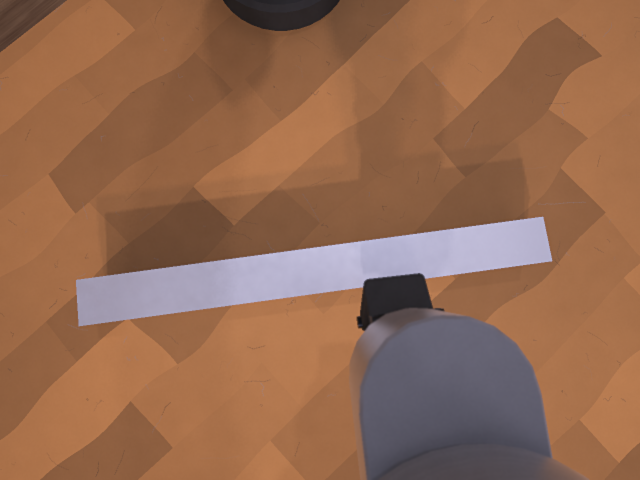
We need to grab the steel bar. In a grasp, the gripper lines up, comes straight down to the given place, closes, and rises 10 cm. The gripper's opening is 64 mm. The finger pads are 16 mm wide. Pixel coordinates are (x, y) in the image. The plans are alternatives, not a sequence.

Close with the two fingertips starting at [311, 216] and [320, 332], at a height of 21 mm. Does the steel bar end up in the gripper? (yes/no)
yes

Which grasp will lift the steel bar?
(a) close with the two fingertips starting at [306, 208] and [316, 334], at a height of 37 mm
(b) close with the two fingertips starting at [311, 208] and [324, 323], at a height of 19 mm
(b)
